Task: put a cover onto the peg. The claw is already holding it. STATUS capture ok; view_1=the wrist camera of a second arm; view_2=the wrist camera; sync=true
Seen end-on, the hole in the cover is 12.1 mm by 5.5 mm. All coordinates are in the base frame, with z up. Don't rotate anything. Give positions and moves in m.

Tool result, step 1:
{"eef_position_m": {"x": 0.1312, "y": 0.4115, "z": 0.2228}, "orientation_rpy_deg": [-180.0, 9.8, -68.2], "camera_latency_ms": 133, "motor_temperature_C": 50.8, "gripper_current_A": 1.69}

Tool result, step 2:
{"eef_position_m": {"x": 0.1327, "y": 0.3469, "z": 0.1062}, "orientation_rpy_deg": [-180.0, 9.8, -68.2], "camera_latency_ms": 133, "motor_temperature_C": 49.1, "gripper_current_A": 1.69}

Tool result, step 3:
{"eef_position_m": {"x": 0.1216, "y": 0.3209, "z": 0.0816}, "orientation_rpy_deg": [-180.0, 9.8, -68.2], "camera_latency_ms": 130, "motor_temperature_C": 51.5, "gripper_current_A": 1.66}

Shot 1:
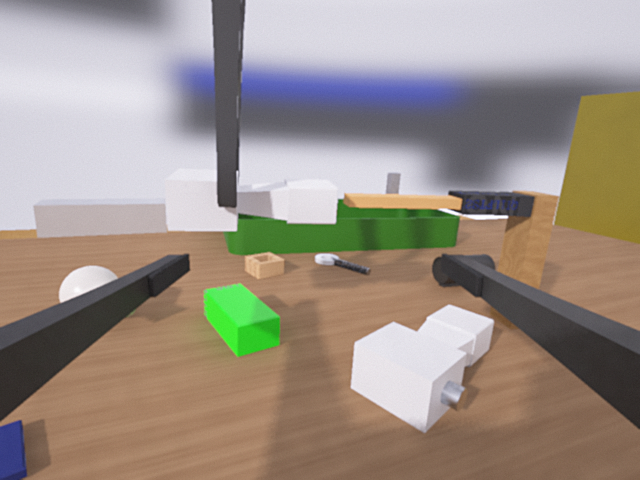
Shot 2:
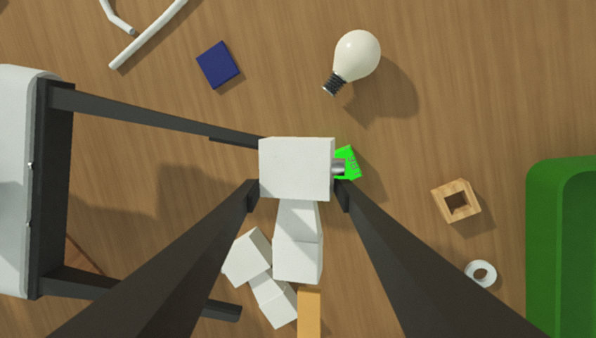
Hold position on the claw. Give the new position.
{"x": 0.1216, "y": 0.3209, "z": 0.0816}
